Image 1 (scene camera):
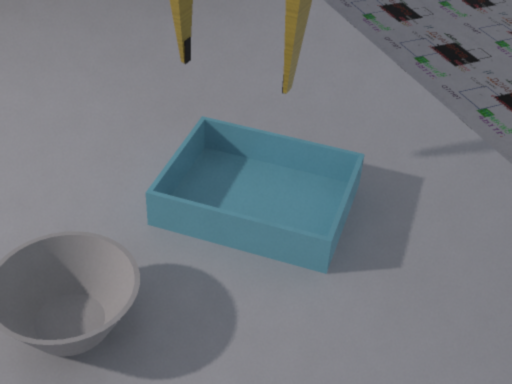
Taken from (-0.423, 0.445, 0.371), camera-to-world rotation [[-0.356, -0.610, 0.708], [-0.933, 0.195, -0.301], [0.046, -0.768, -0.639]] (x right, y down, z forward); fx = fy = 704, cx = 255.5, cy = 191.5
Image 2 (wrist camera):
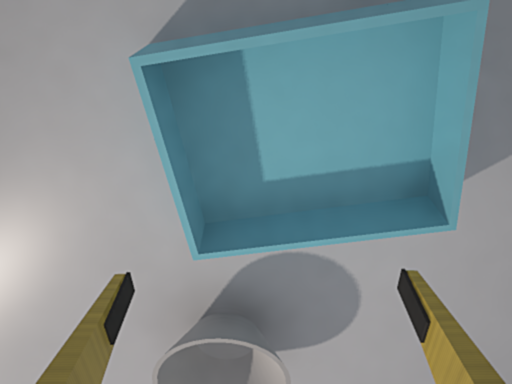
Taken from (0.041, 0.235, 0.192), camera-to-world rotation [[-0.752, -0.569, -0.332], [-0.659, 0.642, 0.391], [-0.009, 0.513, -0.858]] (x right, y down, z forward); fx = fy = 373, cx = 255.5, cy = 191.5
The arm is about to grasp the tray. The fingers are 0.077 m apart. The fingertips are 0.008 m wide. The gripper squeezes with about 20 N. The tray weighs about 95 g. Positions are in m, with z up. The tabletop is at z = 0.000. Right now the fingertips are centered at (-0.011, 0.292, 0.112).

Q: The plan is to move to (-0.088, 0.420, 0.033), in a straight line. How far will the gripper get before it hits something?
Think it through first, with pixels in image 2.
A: Path of the gripper's tip: (264, 279) to (221, 356)
Height above the table: 0.112 m to 0.033 m
After 0.157 m, a finger hits the bowl at (162, 358).
Answer: About 0.157 m
